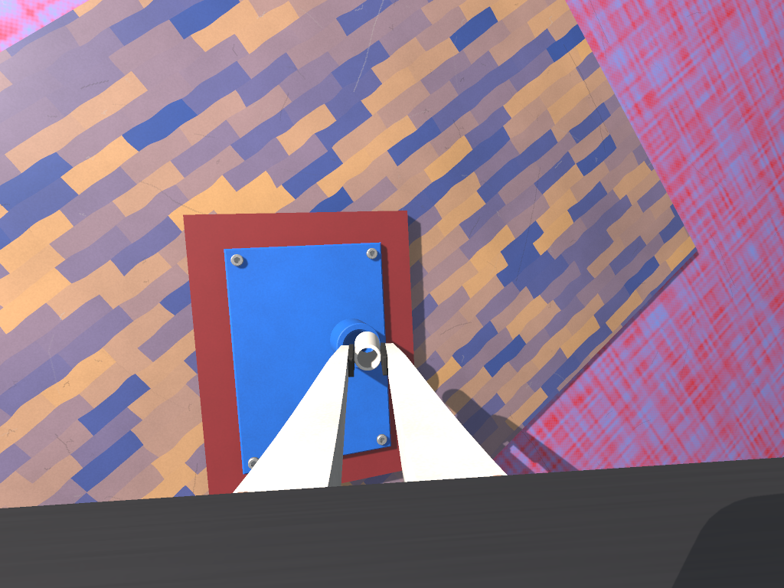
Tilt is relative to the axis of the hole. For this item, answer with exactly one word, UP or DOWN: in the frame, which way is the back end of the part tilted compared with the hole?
DOWN
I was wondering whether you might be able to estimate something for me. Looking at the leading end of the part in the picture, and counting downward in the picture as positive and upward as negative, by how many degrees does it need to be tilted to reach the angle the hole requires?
+5°
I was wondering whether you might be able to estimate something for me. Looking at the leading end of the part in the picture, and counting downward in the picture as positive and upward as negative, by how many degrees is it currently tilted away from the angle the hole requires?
-5°
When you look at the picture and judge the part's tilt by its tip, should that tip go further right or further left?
The tip should go further left.
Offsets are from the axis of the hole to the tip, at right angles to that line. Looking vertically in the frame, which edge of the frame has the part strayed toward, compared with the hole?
The top edge
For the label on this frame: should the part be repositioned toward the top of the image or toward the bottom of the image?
Bottom
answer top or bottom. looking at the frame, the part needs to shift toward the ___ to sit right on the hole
bottom
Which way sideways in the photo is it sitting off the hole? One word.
right
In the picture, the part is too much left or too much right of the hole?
Too much right
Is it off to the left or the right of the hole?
right
